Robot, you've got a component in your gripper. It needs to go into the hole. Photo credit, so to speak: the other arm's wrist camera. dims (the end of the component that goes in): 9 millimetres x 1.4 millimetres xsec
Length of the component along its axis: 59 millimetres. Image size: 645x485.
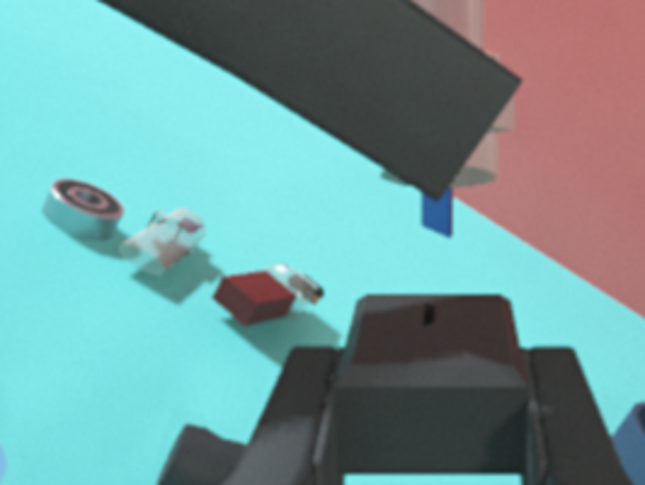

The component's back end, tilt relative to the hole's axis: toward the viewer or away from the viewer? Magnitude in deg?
2.3 degrees away
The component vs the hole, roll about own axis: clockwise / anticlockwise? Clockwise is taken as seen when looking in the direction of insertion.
Anticlockwise
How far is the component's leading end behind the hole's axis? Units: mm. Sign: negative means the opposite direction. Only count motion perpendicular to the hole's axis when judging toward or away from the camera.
0.4
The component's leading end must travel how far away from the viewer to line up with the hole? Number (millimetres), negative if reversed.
-0.4
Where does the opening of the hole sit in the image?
[429, 314]
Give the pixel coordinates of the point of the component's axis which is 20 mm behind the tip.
[437, 99]
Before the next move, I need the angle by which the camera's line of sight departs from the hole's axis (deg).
67.2
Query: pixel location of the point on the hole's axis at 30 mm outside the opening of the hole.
[428, 123]
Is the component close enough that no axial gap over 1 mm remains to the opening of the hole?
No
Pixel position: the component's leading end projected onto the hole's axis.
[428, 233]
